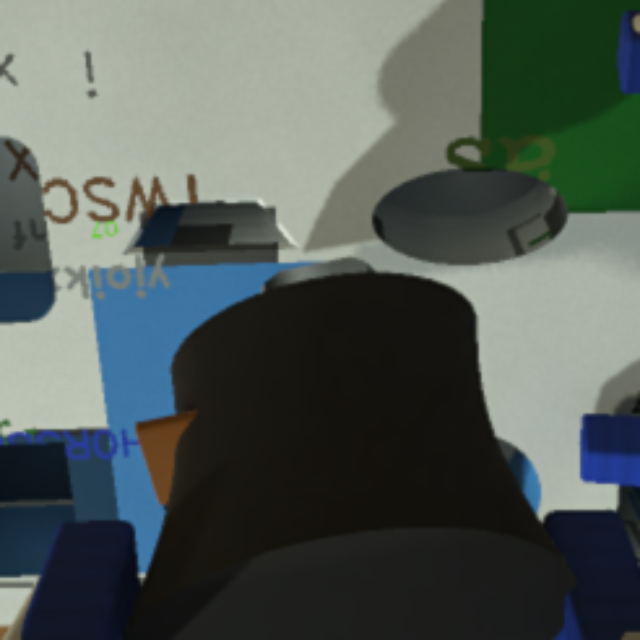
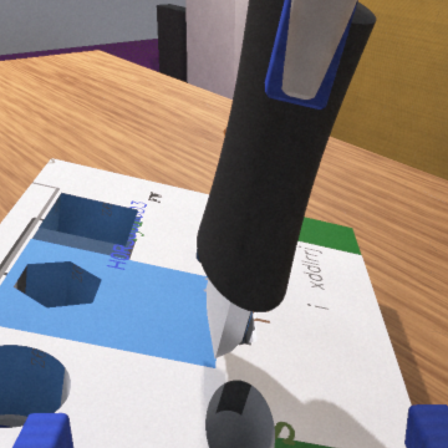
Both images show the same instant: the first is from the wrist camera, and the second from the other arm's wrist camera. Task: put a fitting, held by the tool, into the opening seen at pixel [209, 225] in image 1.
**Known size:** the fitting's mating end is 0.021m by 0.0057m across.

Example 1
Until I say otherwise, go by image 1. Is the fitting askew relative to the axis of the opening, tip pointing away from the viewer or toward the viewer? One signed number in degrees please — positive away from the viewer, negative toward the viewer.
-1

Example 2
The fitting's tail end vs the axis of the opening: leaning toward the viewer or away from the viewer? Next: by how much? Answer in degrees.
Away, 1°

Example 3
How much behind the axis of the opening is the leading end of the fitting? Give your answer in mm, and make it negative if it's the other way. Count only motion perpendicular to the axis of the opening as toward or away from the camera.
2.9

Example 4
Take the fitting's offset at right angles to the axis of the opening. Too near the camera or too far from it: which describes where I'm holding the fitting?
Too far from it.

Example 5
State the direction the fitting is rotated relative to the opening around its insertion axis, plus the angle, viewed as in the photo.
counterclockwise, 10°

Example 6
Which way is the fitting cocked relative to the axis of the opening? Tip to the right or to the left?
Left

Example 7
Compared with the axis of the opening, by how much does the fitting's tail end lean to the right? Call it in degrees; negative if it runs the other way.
2
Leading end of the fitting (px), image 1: (318, 277)
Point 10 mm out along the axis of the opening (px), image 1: (201, 252)
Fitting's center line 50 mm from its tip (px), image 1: (334, 489)
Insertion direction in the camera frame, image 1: [-0.01, -0.38, 0.93]
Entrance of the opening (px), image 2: (241, 320)
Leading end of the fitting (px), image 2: (219, 335)
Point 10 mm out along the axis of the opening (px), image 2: (251, 287)
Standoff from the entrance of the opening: 5.0 mm
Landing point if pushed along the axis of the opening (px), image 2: (214, 353)
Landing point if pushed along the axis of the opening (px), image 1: (318, 264)

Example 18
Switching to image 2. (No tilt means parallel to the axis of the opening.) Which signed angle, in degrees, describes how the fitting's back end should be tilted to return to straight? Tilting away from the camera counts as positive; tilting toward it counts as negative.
+2°
